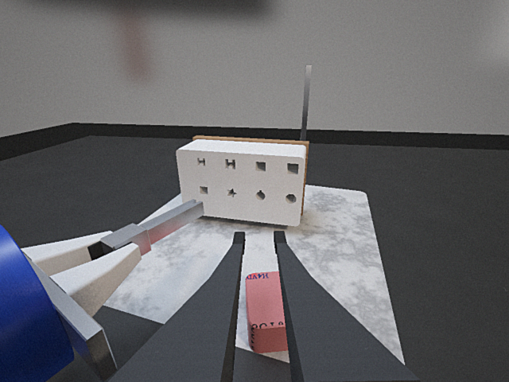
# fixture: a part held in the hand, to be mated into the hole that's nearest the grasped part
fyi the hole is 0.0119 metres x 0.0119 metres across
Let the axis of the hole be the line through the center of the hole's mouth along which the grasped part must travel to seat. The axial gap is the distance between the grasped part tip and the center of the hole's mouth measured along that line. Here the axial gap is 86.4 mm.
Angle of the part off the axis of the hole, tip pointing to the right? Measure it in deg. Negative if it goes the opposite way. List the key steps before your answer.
Tip at [198, 206]
50 mm back along its center line: [145, 234]
If it were straight, that would be at [166, 241]
The difference has a component of 24.7 px to the left
At about 1.34 px/mm, that's 24.7 / 1.34 = 18.4 mm
Its back end leans asin(18.4 / 50) = 22° that way, so its tip points to the right
=> 22
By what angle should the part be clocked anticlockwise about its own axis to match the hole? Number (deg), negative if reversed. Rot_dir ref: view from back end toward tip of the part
-3
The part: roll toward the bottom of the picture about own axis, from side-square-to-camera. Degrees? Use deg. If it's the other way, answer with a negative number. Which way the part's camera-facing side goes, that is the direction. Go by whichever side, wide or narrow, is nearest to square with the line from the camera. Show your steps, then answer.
Across its tip, its midline runs from [197, 200] to [199, 212]
Square to the camera, that would run from [195, 200] to [202, 212]
So it's rolled about 31° toward the bottom of the picture
=> 31
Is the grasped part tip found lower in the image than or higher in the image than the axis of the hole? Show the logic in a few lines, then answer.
Tip at [198, 206], hole at [230, 164]
Gap along the axis ≈ 86.4 mm
Pushed straight in, it lands at [230, 171]
Its miss has a component of 7.4 px toward the bottom of the picture
Scale that way ≈ 0.82 px/mm
Offset = 7.4 / 0.82 = 9.0 mm
=> lower
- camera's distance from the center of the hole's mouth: 28.7 cm
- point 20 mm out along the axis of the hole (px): [224, 170]
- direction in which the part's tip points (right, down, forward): [0.56, -0.32, 0.77]
